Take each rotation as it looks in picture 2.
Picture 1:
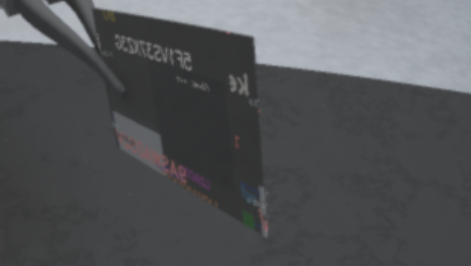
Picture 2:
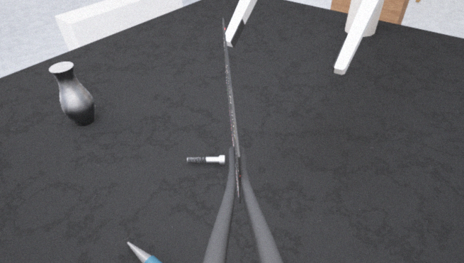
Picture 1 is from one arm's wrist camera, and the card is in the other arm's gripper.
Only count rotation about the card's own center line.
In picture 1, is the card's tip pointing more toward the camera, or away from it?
Toward
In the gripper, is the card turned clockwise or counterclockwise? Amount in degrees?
2.4 degrees counterclockwise
